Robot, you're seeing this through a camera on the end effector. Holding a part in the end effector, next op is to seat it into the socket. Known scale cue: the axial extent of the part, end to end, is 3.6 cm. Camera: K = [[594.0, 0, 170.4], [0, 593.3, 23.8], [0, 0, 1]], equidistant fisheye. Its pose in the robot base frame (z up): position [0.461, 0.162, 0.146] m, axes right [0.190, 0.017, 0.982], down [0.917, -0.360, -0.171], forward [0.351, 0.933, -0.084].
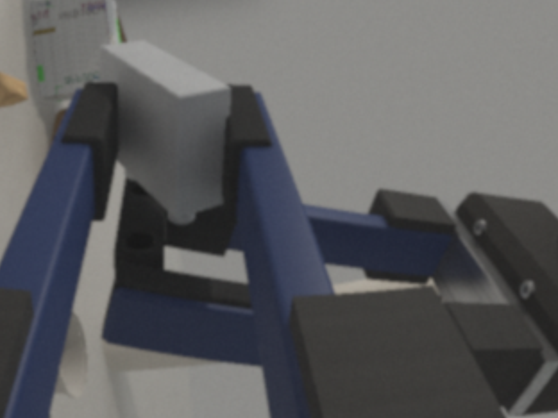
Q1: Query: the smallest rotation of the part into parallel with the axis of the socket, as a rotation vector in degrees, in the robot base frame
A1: [0, 0, 0]
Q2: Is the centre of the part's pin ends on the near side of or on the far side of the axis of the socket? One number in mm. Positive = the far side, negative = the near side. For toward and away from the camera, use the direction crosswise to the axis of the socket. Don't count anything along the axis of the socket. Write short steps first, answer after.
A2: Leading end at (157, 196), socket at (142, 211)
Gap along the axis ≈ 1.9 mm
Pushed straight in, it lands at (157, 202)
Its miss has a component of 9.3 px to the far side
Scale that way ≈ 2.02 px/mm
Offset = 9.3 / 2.02 = 4.6 mm
Final answer: 4.6
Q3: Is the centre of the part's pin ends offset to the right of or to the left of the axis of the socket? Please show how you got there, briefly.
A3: Leading end at (157, 196), socket at (142, 211)
Gap along the axis ≈ 1.9 mm
Pushed straight in, it lands at (157, 202)
Its miss has a component of 14.7 px right
Scale that way ≈ 3.88 px/mm
Offset = 14.7 / 3.88 = 3.8 mm
Final answer: right
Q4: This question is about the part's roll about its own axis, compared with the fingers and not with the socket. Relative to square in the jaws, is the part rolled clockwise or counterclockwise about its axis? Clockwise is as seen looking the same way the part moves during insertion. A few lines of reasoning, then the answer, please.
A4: Across its leading end, its midline runs from (146, 198) to (167, 193)
Square in the fingers, that would run from (145, 195) to (169, 196)
So it's rolled about 30° counterclockwise
Final answer: counterclockwise
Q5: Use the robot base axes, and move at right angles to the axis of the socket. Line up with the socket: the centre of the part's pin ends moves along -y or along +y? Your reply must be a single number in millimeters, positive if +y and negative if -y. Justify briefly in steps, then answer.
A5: Move right ≈ -3.8 mm, along [0.21, 0.04, 0.98]
Move to the far side ≈ -4.6 mm, along [0.11, 0.99, -0.07]
y: -3.8 × 0.04 + -4.6 × 0.99 = -4.7 mm
Final answer: -4.7
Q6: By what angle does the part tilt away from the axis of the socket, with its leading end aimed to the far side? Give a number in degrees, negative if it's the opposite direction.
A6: 0
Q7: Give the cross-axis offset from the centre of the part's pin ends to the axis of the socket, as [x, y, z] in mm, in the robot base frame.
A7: [-1.3, -4.7, -3.4]
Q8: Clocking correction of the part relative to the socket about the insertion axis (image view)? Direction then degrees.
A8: CW 30 deg
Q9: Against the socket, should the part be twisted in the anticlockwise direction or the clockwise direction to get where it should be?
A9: clockwise
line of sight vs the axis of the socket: 58°
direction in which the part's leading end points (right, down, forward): [-0.02, 0.97, 0.25]
